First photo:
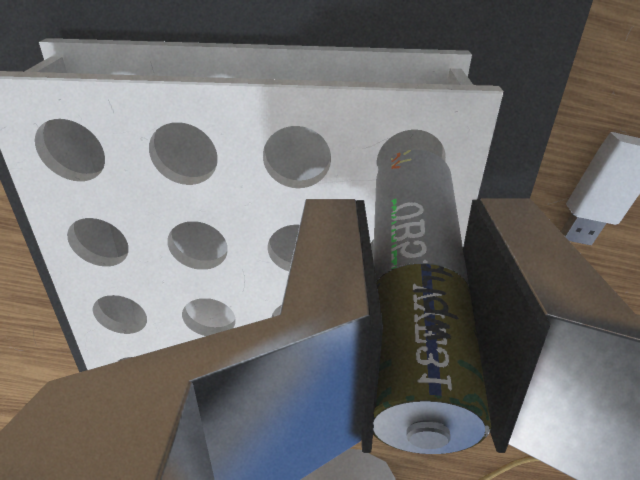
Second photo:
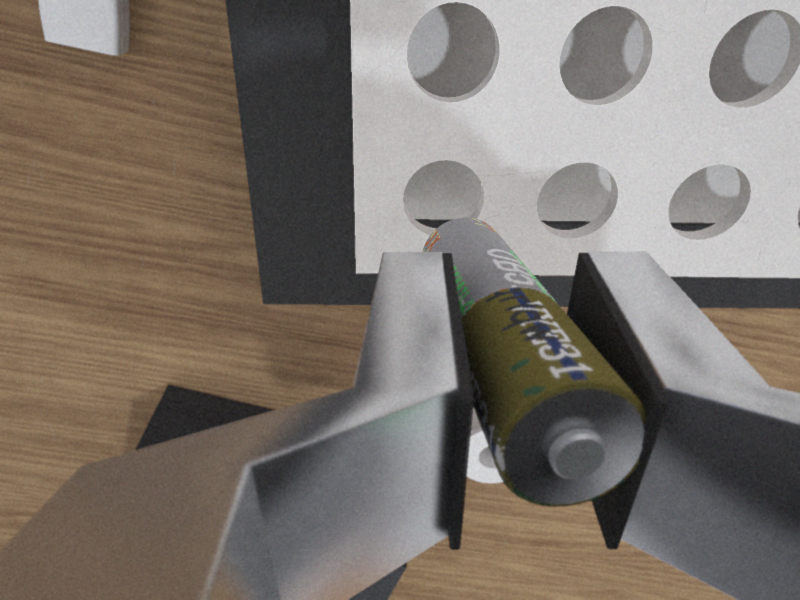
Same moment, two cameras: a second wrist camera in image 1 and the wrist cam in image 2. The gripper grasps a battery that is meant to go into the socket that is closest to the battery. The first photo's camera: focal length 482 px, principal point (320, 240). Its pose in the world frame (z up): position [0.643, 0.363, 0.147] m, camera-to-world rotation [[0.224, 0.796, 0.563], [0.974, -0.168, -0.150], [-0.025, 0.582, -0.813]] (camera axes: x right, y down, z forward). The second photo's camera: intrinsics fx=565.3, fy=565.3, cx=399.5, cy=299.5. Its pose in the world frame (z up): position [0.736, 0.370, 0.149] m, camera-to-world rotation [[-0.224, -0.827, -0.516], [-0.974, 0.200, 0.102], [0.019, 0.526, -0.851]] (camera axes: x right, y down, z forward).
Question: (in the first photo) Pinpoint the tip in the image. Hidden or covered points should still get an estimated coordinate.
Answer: (413, 180)
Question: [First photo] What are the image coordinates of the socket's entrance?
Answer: (410, 161)
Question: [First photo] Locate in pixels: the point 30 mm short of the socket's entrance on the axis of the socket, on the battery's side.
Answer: (432, 239)
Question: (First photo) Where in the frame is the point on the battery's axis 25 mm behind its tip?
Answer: (418, 274)
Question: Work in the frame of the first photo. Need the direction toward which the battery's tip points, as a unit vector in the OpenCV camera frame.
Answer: [0.11, -0.68, 0.73]
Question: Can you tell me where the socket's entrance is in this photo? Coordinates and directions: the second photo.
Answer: (443, 199)
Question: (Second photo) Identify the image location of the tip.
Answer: (462, 257)
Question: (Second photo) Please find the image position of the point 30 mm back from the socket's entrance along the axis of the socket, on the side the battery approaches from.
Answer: (461, 277)
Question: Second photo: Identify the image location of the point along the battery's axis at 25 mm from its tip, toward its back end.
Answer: (501, 324)
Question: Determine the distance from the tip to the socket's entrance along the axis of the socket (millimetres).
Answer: 16.1 mm
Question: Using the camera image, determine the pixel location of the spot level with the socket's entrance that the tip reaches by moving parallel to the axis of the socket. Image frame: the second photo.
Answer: (453, 219)
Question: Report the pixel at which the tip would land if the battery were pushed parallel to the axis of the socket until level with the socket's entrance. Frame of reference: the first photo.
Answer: (403, 145)
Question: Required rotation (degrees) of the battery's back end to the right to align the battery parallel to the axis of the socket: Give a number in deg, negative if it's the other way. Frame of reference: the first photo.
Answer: 7
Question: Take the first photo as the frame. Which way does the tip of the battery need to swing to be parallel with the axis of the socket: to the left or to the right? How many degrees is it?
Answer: Left, 7°
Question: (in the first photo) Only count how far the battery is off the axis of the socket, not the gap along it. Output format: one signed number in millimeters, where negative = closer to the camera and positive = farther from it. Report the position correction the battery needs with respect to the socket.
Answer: 4.5
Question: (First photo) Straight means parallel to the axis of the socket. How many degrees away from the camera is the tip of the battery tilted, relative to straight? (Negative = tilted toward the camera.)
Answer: -5°
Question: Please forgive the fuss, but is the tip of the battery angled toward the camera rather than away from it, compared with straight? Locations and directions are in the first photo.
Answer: Yes
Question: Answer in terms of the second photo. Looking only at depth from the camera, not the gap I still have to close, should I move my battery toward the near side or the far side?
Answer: Toward the near side.
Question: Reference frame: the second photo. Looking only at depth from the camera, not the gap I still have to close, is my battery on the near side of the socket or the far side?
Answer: It's on the far side.
